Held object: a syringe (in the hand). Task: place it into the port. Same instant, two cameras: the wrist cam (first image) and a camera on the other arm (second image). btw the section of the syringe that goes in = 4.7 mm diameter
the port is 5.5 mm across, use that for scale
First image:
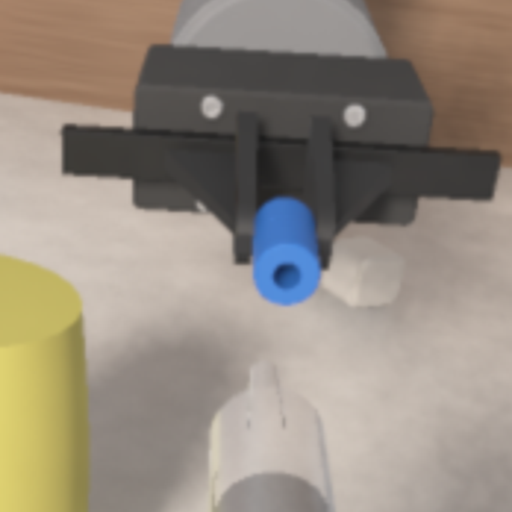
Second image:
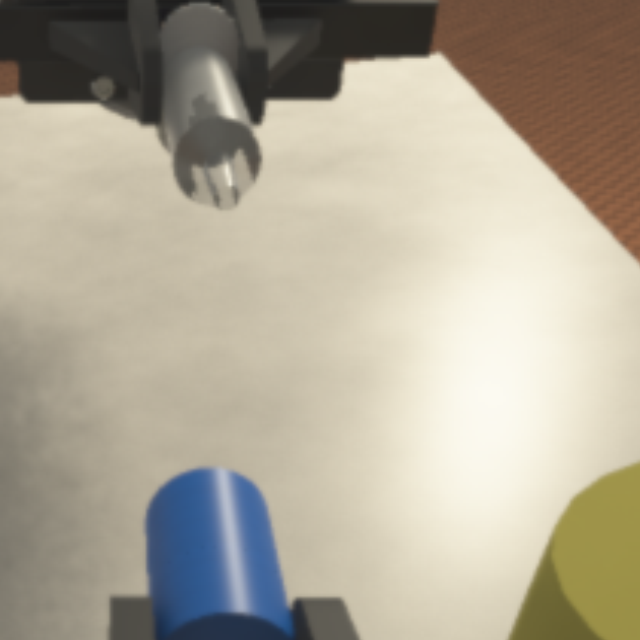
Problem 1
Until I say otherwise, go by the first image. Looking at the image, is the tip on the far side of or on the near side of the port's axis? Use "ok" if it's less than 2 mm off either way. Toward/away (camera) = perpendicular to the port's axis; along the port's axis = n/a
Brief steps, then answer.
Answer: The first image: tip at (263, 373), port at (287, 276)
The second image: tip at (226, 198), port at (206, 519)
Let g be the gap along the axis, d the offset away from the first image's camera, and s the offset to the right in the first image
s ≈ -4.3 mm
In the first image it looks 12.4 mm out along the axis: 0.42 g + 0.91 d + 0.02 s = 12.4
In the second image it looks 44.9 mm out along the axis: 0.54 g - 0.8 d + 0.24 s = 44.9
Solving: g = 62.6 mm, d = -15.2 mm
So: Near side
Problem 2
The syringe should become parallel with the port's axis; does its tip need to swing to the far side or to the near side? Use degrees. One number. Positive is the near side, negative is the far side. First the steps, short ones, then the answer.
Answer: If it were straight, the syringe would be seen about 30° from end-on
It's seen about 28° from end-on
Its tail end leans 30 - 28 = 2° to the near side, so its tip points to the far side
So: 2
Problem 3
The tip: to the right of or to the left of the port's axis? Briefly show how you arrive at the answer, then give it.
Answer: Tip at (263, 373), port at (287, 276)
Gap along the axis ≈ 62.5 mm
Pushed straight in, it lands at (260, 201)
Its miss has a component of 23.3 px left
Scale that way ≈ 5.42 px/mm
Offset = 23.3 / 5.42 = 4.3 mm
So: Left
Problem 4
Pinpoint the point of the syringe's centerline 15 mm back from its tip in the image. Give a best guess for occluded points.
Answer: (266, 431)
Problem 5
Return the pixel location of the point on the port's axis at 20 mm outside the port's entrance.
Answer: (290, 324)
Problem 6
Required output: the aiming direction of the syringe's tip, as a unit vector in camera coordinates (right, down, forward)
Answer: [0.04, -0.54, 0.84]
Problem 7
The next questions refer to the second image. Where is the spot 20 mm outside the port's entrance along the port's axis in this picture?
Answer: (195, 427)
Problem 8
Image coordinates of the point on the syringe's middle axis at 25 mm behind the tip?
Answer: (212, 145)
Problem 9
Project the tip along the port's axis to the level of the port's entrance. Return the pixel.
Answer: (280, 393)
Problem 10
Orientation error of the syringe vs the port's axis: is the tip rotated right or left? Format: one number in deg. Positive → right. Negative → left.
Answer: 0
